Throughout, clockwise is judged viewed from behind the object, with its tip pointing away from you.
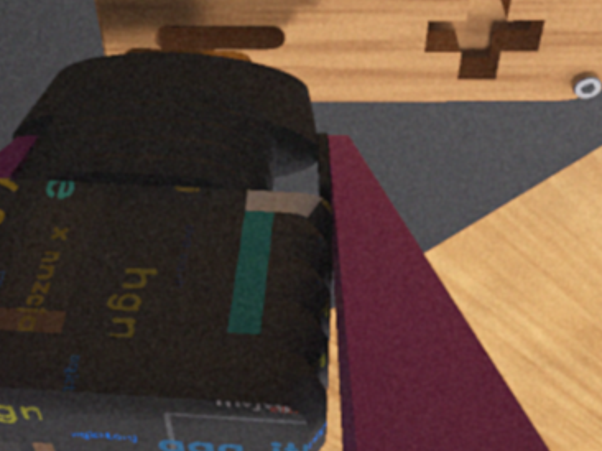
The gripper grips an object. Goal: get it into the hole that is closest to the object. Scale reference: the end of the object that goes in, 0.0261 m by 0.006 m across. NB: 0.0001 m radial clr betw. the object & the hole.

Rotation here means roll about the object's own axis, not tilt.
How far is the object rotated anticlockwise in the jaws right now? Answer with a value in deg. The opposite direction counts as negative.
0
